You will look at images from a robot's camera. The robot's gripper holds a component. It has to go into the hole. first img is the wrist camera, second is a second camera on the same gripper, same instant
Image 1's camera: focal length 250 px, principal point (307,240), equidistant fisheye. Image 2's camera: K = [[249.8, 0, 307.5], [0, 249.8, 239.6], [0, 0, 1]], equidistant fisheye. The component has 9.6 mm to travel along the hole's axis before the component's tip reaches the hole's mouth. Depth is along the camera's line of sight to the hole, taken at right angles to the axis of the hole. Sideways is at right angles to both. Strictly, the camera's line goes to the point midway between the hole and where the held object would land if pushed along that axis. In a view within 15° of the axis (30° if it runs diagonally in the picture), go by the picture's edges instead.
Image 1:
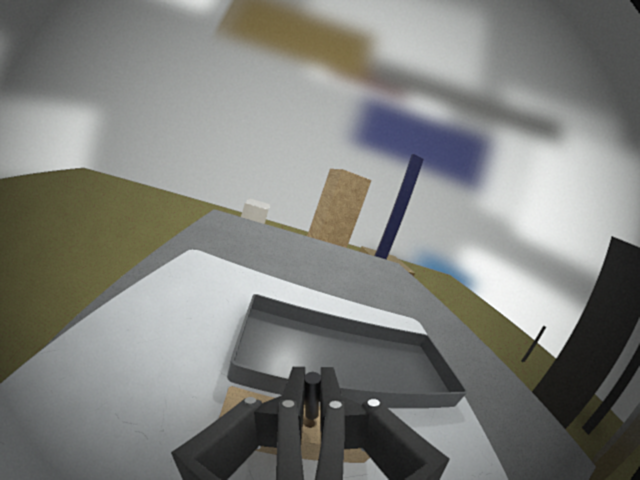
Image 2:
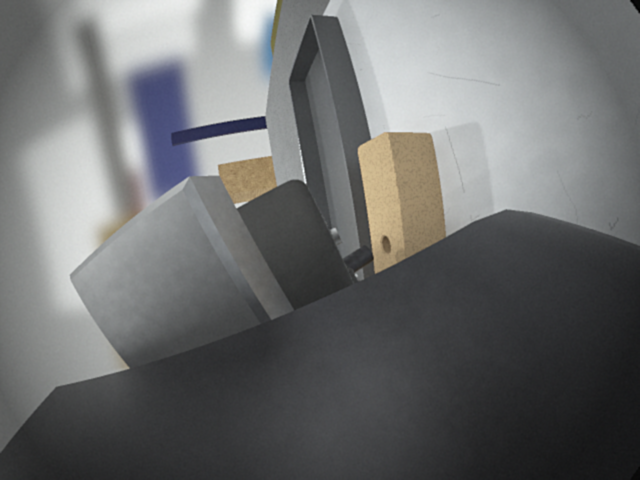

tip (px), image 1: (311,414)
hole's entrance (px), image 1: (309,421)
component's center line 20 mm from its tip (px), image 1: (312,395)
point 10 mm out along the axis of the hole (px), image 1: (314,413)
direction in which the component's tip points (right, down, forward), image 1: [0.00, 0.95, 0.31]
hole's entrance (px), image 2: (385,245)
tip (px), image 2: (368,253)
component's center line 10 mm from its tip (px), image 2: (350,264)
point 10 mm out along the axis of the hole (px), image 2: (366,249)
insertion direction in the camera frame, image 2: [0.96, -0.19, 0.20]
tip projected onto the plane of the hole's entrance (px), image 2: (386,248)
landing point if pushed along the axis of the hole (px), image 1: (306,422)
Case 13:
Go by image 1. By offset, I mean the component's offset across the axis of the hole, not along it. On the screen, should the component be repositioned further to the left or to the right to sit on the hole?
It should be repositioned further to the right.
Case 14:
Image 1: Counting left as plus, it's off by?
1.2 mm
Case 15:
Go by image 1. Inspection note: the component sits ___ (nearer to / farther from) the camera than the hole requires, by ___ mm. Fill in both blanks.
Nearer to, 1.3 mm
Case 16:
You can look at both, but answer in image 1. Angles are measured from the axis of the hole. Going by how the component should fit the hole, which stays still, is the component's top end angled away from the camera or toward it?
The top end is angled 11.0 degrees toward the camera.
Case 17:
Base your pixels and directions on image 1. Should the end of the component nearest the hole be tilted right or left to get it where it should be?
left
